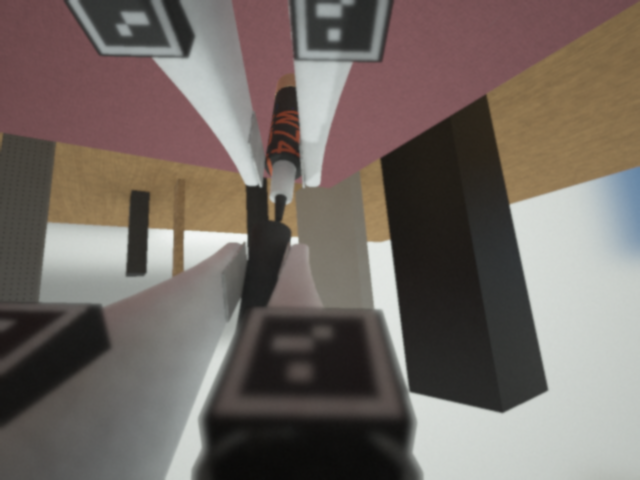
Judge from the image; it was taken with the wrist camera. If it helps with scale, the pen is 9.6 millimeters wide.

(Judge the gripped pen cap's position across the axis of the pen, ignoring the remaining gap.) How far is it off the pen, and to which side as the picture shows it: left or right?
1.7 mm to the left

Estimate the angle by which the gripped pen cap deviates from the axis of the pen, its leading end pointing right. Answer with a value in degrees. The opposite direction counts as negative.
0

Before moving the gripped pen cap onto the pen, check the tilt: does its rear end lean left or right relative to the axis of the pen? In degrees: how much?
0°

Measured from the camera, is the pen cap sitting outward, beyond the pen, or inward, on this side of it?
Outward
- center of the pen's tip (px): [278, 219]
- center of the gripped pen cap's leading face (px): [272, 230]
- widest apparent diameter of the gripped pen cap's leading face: 39 px
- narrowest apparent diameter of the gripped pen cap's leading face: 21 px
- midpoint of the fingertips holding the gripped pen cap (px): [268, 262]
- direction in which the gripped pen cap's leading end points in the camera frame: [0.01, -0.84, 0.54]
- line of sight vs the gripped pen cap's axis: 57°
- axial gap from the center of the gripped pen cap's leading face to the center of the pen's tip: 0.45 cm
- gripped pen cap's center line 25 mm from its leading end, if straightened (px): [264, 295]
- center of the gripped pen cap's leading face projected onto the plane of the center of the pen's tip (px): [273, 220]
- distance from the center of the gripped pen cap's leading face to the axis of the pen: 0.21 cm
